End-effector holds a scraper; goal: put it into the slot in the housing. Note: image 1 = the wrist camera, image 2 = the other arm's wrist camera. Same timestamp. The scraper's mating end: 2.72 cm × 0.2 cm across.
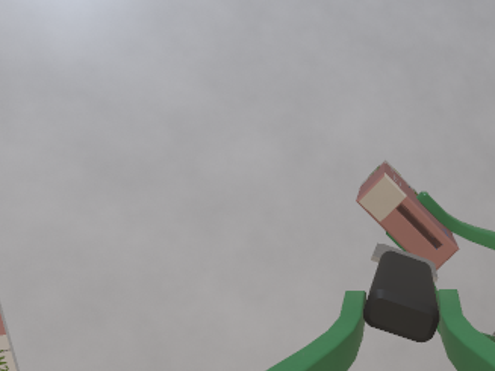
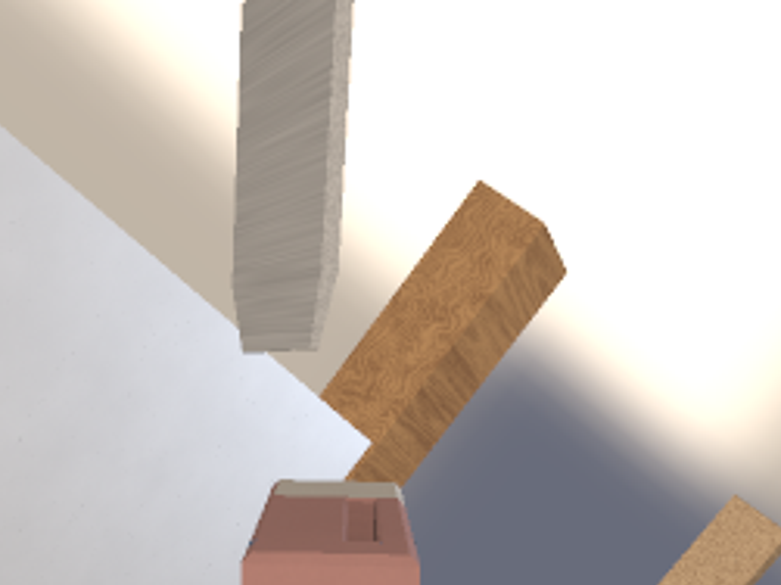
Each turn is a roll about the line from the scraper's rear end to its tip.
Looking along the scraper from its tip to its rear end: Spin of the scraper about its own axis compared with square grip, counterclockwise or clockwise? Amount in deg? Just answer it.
20° counterclockwise

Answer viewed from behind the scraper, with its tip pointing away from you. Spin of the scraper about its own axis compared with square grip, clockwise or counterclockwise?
Clockwise

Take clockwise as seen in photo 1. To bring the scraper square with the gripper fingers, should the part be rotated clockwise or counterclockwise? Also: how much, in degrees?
20° counterclockwise

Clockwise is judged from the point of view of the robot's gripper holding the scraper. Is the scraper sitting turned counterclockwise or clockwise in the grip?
Clockwise
